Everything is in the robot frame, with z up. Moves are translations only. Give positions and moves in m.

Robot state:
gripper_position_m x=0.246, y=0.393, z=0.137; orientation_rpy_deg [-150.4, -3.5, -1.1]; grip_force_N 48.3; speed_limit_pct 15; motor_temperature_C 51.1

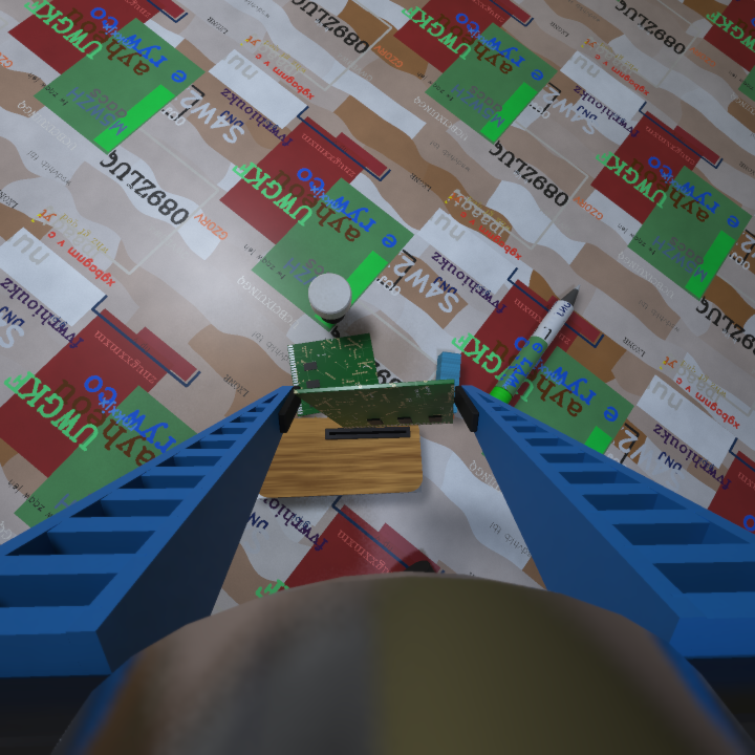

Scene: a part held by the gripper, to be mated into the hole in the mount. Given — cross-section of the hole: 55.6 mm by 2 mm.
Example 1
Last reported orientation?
[-150.4, -3.5, -1.1]
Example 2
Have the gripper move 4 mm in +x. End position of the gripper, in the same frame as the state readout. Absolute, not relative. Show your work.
Now at x=0.246, y=0.393, z=0.137
Move by x=0.004, y=0.000, z=0.000
x: 0.246 + 0.004 = 0.250
y: 0.393 + 0.000 = 0.393
z: 0.137 + 0.000 = 0.137
So: x=0.250, y=0.393, z=0.137
